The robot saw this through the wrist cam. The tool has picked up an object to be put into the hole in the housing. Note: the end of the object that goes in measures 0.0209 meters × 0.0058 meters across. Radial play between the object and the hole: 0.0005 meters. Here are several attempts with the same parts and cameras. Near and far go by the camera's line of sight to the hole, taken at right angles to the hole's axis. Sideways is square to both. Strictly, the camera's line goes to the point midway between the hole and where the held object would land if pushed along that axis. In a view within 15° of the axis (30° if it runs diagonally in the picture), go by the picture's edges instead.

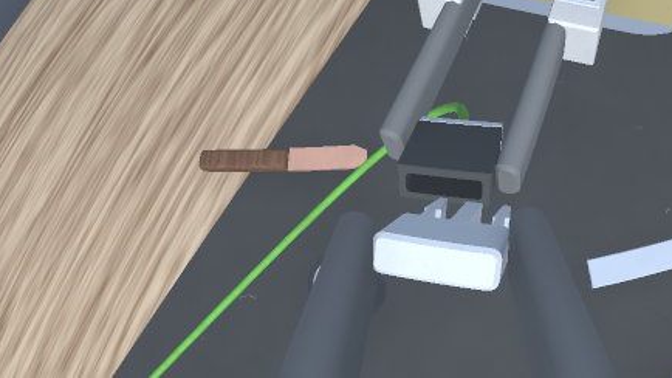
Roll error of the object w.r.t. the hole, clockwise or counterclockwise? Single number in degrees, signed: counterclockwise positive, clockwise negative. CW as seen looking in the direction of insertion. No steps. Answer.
0
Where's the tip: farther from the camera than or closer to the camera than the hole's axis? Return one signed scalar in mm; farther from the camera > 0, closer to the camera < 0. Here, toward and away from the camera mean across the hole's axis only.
-4.1
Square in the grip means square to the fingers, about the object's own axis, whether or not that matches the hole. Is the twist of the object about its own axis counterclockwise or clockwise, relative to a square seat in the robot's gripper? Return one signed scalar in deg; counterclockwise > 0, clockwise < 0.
-7
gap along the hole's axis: 12.5 mm

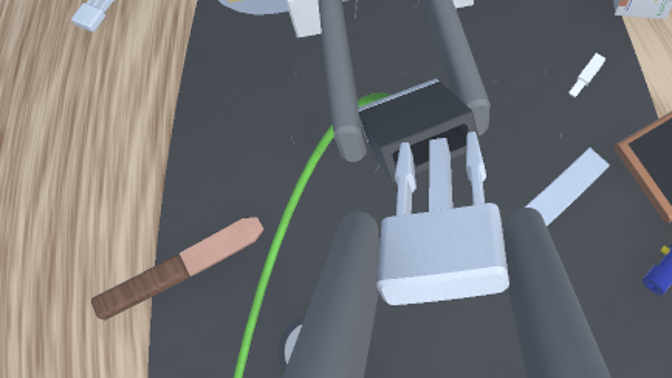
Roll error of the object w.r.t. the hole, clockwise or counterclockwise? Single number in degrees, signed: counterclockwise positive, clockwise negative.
-1
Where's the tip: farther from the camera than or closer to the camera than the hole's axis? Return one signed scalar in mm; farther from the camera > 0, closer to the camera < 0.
-5.2
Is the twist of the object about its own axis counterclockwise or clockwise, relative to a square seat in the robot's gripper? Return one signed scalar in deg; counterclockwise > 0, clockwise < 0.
+10
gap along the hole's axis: 9.5 mm

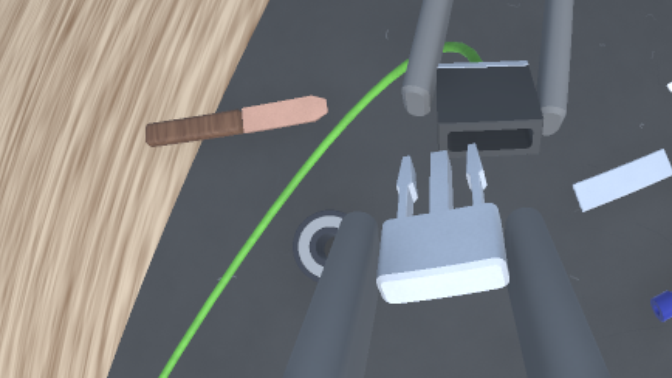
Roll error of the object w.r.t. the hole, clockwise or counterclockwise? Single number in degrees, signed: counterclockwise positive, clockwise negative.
+12
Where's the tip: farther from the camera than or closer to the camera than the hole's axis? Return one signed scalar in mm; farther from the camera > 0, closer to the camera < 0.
+1.6
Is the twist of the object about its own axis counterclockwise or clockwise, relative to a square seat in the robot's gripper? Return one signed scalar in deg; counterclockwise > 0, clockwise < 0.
+12
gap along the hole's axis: 4.0 mm

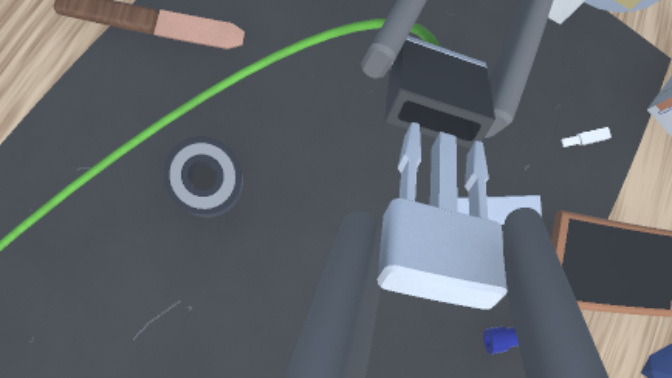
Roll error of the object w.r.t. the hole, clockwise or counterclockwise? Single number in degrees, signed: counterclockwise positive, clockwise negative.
+1
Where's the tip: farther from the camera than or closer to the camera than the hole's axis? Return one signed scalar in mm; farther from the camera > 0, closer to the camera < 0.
-2.2
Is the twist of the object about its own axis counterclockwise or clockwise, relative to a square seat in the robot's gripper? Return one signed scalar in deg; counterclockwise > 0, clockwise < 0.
-23
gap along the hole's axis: 10.5 mm
